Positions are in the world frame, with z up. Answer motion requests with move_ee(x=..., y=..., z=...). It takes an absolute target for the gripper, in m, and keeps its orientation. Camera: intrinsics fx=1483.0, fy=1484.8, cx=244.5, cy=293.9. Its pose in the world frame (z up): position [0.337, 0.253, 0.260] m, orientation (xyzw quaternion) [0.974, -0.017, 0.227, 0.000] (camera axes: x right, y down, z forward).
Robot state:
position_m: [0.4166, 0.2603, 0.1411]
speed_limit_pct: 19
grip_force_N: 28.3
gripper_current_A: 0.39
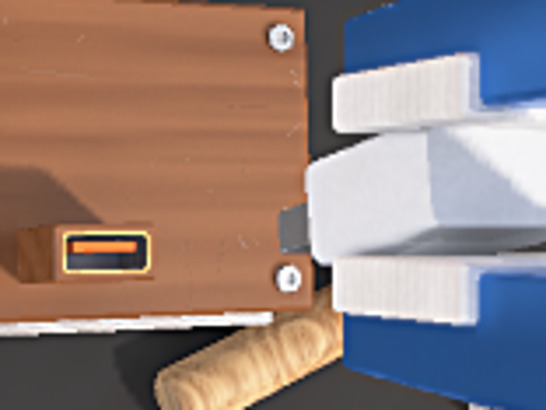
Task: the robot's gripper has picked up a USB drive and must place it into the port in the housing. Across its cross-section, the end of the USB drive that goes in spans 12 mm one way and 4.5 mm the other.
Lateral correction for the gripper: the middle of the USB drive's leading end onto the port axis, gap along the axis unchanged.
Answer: move_ee(x=0.4156, y=0.2603, z=0.1411)

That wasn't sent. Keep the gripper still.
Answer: move_ee(x=0.4166, y=0.2603, z=0.1411)
